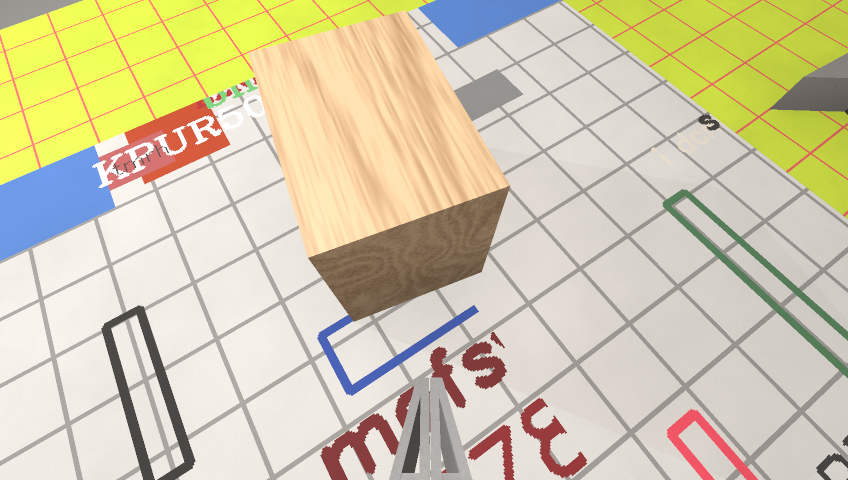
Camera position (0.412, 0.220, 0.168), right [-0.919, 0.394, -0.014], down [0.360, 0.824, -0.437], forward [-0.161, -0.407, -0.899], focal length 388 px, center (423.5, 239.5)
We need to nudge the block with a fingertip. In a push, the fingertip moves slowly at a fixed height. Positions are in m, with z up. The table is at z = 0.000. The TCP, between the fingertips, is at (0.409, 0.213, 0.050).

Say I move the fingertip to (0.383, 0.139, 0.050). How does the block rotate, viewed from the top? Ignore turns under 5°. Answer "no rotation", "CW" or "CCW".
CCW

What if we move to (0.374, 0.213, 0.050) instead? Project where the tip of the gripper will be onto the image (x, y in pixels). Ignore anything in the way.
(536, 349)

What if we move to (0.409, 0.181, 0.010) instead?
(398, 329)

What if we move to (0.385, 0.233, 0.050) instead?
(542, 437)
